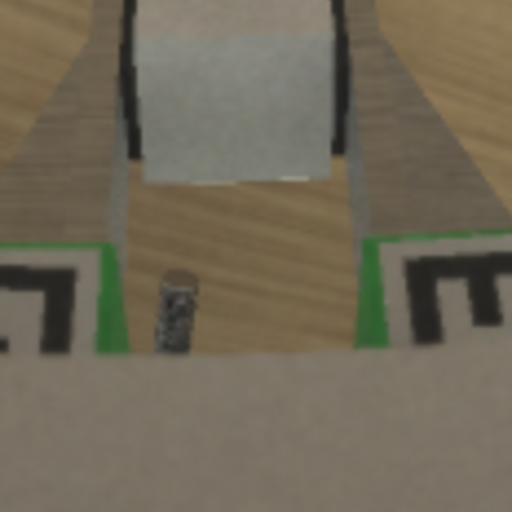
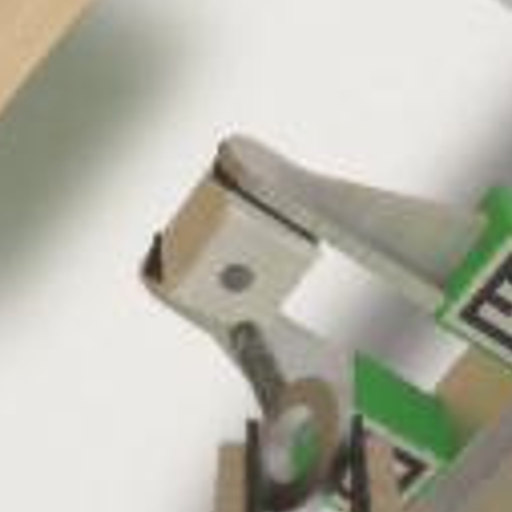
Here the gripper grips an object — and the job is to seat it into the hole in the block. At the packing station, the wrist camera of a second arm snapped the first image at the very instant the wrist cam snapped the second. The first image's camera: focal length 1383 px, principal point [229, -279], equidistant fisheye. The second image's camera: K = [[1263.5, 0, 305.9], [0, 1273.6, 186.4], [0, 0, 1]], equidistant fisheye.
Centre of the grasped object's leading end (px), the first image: [180, 278]
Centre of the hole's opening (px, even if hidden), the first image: [242, 129]
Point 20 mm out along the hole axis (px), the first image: [245, 285]
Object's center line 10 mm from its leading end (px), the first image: [171, 352]
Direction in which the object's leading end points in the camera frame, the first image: [0.10, -0.97, -0.22]
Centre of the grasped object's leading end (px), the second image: [244, 333]
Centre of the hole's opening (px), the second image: [236, 278]
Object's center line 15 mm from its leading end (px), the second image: [284, 415]
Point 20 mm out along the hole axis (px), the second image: [246, 371]
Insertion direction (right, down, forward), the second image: [-0.11, -0.48, 0.87]
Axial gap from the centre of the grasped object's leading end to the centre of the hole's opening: 24 mm
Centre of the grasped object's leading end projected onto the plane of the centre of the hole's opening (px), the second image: [231, 223]
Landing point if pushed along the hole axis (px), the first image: [168, 97]
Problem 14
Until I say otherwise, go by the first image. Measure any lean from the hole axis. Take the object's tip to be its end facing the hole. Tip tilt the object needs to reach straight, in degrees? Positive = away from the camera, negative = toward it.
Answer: -9.3°
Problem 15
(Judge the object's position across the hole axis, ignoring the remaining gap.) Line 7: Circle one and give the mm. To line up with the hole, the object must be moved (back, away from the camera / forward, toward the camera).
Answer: Forward, toward the camera, 5 mm
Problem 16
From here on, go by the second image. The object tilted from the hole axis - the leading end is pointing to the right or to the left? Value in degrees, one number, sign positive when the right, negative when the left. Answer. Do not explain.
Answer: -11.9
